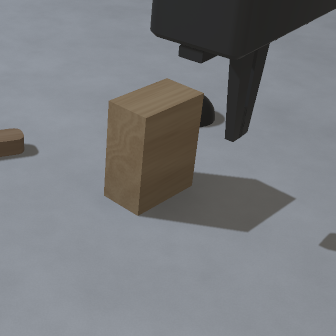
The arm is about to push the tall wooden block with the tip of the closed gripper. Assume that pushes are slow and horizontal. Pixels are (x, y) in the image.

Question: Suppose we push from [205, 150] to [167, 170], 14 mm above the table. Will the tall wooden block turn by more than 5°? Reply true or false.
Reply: true
